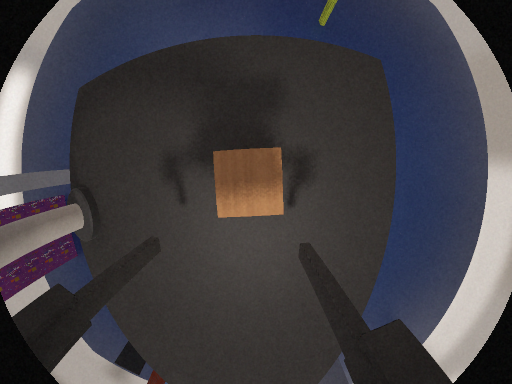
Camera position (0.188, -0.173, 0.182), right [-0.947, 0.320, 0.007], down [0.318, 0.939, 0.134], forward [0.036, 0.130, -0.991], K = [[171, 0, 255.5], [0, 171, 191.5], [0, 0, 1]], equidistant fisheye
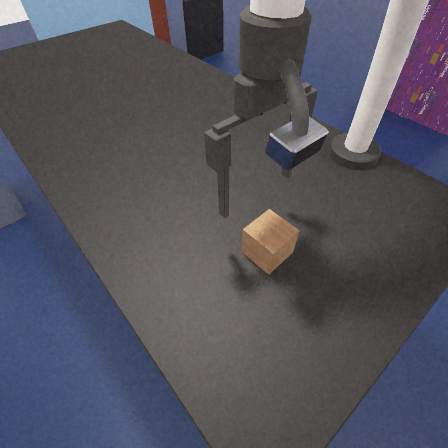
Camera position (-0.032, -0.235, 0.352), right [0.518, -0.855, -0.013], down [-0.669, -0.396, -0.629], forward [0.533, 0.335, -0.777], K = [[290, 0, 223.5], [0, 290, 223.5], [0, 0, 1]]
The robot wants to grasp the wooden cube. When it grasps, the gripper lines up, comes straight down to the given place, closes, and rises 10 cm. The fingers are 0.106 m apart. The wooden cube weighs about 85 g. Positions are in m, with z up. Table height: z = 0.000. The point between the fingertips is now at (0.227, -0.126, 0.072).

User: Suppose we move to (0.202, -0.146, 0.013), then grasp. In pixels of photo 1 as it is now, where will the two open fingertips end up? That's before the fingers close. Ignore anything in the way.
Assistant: (199, 198) and (302, 199)

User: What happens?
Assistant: It's held firmly, and lifts cleanly.

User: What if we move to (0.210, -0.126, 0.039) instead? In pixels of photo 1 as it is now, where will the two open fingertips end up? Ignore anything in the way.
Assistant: (191, 225) and (307, 227)

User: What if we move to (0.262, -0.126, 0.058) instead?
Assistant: (140, 245) and (252, 255)

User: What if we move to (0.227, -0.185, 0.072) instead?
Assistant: (134, 172) and (274, 170)

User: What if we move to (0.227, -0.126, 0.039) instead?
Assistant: (177, 230) and (290, 233)
